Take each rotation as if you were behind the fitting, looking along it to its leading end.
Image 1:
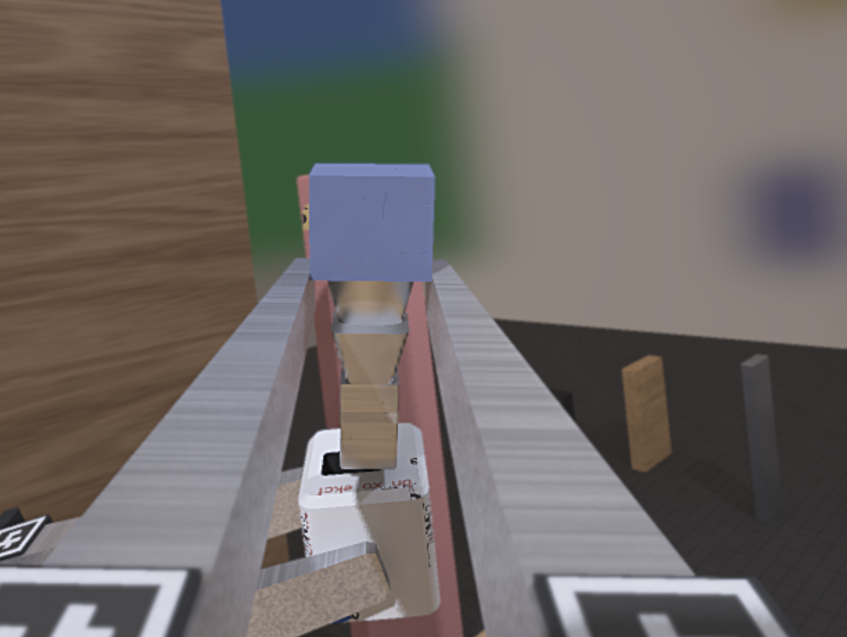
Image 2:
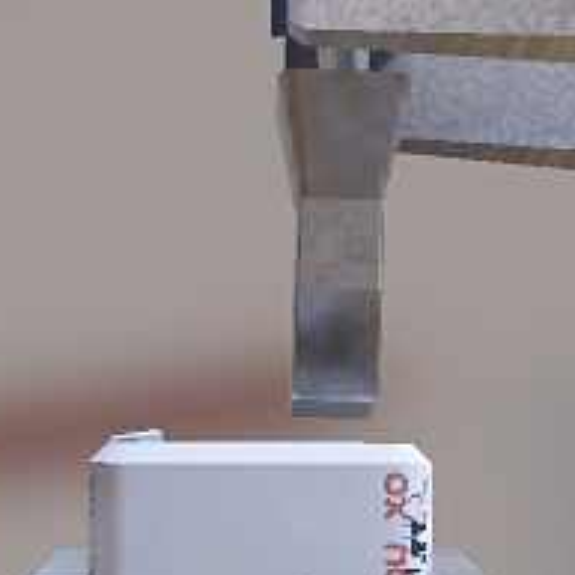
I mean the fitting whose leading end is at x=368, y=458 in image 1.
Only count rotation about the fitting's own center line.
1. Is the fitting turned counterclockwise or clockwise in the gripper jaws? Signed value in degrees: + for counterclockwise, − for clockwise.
0
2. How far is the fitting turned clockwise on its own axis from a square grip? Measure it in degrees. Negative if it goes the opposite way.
0
